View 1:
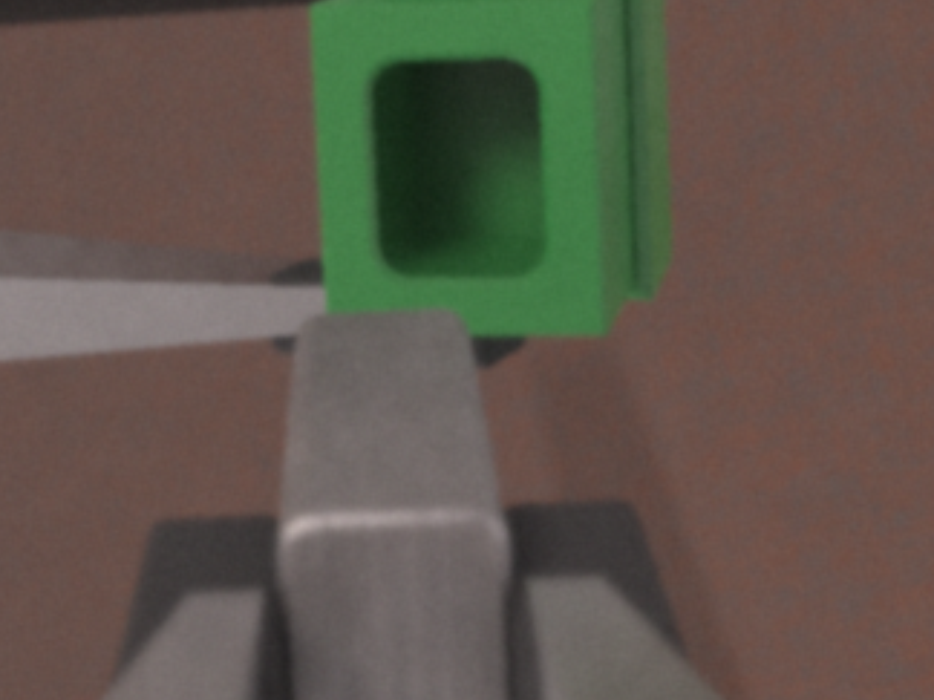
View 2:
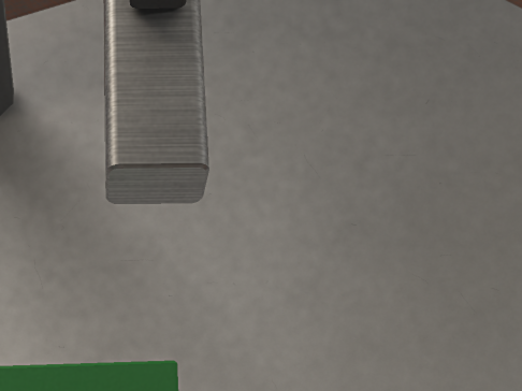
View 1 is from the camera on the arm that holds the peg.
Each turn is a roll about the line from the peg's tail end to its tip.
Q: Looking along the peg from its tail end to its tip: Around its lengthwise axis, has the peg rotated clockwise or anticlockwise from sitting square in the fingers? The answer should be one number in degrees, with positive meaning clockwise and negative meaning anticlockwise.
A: 0

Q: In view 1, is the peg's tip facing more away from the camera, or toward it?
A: away
